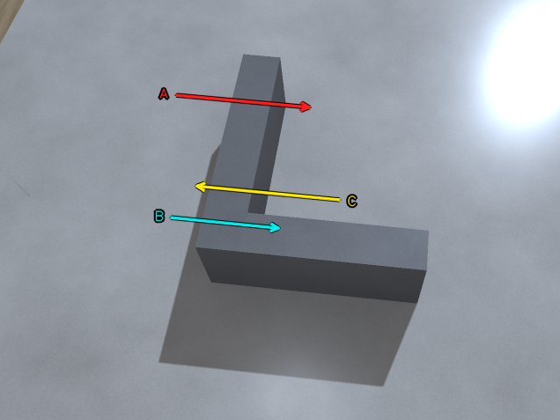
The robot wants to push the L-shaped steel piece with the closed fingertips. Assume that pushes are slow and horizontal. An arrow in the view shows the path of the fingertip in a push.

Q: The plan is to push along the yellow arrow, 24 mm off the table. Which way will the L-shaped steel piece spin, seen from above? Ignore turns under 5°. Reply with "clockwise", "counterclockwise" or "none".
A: none
